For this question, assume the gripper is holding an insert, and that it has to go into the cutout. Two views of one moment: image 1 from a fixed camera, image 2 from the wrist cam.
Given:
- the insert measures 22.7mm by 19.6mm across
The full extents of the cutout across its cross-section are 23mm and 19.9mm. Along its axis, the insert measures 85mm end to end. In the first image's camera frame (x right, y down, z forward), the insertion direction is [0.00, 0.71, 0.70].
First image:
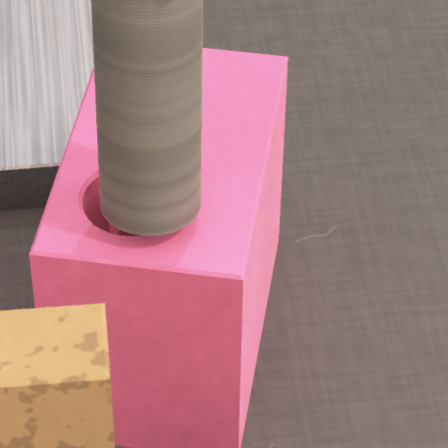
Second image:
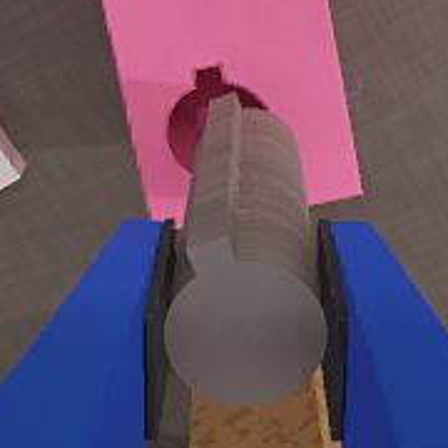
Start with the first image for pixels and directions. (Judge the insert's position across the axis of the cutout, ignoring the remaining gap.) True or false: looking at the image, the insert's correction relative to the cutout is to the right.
False

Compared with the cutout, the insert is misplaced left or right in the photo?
Right

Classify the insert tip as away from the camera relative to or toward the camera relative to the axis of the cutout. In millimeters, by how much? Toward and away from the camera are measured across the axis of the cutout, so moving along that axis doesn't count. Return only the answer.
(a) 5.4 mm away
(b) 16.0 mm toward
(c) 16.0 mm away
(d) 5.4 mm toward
d

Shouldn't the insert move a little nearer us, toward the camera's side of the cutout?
No

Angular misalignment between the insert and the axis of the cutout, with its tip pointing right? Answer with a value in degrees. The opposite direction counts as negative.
-0.7

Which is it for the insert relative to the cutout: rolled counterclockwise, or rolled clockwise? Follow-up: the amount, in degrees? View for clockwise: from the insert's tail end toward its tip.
Counterclockwise, 10.7°

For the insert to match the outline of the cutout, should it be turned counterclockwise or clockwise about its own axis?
Clockwise

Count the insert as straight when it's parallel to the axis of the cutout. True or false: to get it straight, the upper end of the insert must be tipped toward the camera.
True

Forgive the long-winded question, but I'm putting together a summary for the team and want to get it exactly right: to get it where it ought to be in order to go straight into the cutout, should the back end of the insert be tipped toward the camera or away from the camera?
Toward

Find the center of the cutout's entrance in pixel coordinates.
[132, 197]

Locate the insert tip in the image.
[150, 203]

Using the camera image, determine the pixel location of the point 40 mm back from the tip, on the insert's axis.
[147, 27]

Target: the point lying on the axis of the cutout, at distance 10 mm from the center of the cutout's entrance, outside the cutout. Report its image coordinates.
[130, 160]

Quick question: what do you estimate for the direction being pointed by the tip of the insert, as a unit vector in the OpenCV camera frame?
[-0.01, 0.77, 0.64]

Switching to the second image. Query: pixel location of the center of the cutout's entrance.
[218, 134]

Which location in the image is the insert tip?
[247, 158]

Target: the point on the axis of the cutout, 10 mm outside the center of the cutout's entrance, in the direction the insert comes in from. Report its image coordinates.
[218, 151]

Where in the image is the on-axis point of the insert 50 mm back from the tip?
[246, 243]

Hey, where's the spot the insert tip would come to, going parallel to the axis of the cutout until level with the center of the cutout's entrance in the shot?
[247, 151]

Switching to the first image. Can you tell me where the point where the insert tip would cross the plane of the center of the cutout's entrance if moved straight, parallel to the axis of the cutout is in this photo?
[151, 216]

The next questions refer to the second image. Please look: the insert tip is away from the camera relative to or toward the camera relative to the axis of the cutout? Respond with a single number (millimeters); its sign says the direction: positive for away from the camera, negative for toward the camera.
+3.7

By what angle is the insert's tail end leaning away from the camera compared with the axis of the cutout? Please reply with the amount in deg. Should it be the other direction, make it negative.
-4.6

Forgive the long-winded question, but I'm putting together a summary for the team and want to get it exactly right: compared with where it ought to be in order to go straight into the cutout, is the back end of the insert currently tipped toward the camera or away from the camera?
Toward

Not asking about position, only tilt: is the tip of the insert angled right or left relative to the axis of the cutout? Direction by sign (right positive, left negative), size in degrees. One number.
+1.1
